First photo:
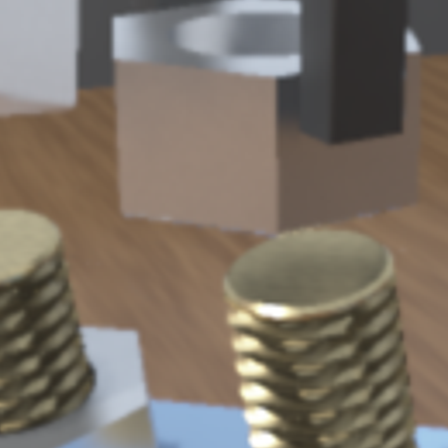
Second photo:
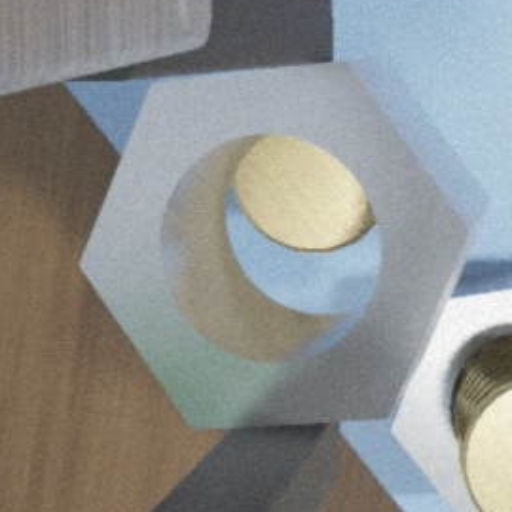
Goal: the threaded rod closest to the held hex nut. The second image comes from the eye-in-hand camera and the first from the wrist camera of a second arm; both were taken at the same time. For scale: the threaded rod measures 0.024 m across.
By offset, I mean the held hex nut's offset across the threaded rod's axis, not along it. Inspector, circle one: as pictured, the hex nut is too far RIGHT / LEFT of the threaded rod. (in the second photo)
Right

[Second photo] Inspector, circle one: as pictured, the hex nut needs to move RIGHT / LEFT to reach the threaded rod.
Left

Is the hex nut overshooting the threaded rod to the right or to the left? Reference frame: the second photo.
right

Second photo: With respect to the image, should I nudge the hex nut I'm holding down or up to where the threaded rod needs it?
up

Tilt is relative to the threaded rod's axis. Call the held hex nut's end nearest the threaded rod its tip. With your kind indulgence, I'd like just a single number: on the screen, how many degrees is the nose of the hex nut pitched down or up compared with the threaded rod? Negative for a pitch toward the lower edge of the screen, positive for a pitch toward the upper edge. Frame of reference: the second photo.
+3°

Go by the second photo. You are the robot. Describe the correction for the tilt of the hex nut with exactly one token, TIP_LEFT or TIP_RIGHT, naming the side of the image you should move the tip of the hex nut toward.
TIP_LEFT
